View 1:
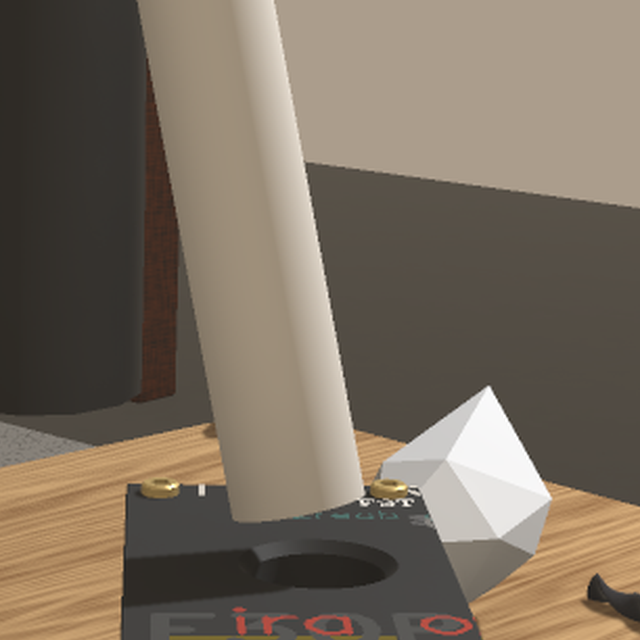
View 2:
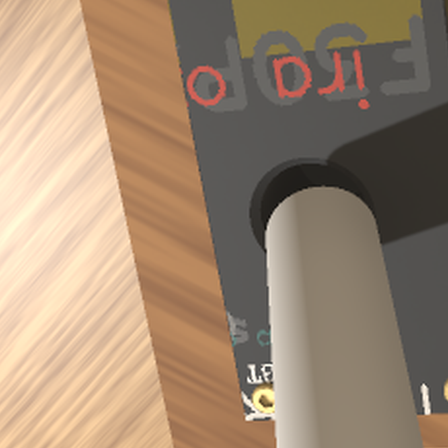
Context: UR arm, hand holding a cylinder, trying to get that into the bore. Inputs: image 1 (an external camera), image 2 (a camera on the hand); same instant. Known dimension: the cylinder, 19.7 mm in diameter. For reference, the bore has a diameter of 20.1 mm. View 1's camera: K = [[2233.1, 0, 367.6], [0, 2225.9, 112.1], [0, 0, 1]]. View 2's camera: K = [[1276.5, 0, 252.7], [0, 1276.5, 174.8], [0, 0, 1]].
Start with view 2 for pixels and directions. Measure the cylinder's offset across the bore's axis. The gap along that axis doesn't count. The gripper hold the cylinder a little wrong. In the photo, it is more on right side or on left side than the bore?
Right side
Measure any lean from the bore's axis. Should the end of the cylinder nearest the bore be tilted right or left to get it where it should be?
right
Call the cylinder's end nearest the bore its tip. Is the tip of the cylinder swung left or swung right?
It's swung left.
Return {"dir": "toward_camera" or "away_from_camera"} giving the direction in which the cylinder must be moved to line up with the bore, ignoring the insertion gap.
{"dir": "away_from_camera"}
